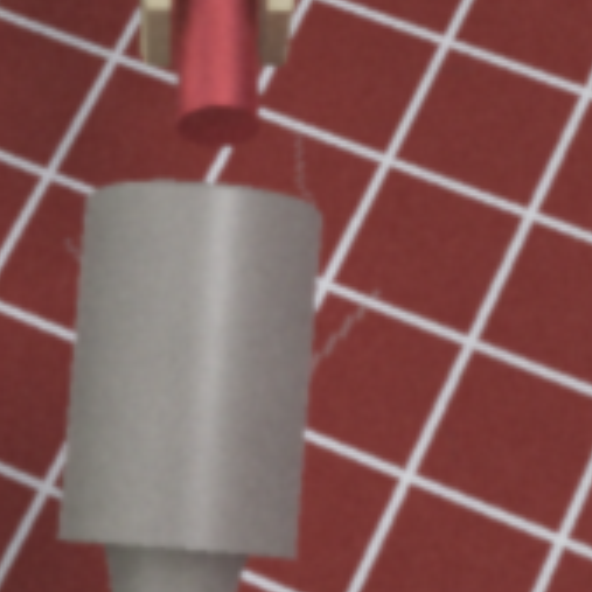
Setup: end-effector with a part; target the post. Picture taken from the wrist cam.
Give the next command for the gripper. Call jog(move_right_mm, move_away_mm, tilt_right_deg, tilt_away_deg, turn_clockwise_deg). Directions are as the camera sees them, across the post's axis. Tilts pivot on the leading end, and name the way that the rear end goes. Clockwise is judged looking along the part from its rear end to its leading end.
jog(1.0, 0.6, 5, -18, 0)

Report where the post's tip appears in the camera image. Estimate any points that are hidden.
(218, 127)

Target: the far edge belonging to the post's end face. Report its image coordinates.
(218, 148)

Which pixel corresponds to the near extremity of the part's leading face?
(200, 181)

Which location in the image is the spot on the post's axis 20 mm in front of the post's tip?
(220, 400)

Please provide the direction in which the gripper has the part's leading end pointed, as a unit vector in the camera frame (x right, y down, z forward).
[0.08, -1.00, 0.02]

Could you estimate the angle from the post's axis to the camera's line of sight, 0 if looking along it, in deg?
59.2

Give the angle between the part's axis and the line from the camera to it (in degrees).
79.2

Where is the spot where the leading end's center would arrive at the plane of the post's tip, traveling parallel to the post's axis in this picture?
(203, 122)

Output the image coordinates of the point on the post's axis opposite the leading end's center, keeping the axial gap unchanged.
(219, 210)
